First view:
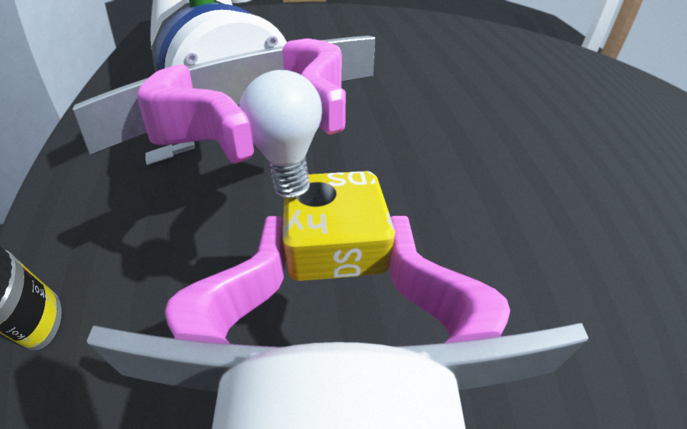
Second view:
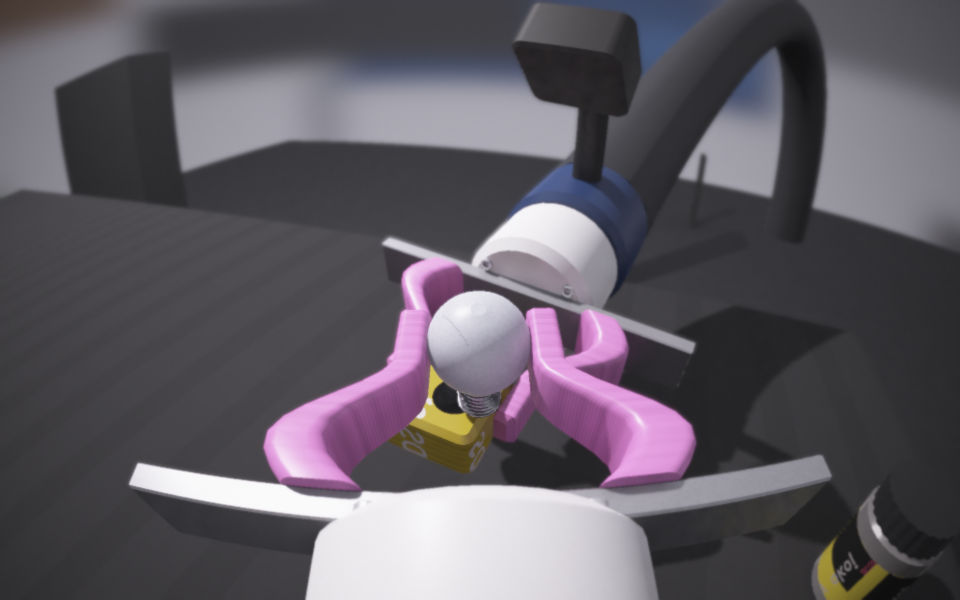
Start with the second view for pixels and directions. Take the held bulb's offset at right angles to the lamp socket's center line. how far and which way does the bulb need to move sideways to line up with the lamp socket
7 mm left
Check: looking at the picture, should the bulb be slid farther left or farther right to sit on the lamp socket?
Farther left
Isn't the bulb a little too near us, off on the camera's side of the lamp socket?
Yes
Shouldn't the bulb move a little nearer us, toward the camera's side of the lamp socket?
No
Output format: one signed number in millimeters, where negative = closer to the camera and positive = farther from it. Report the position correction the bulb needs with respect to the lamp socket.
4
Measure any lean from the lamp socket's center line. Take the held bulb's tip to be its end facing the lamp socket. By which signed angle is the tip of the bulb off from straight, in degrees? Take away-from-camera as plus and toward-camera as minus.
+8°
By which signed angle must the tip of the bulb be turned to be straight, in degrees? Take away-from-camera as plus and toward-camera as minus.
-8°
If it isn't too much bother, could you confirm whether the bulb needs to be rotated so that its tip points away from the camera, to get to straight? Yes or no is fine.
No
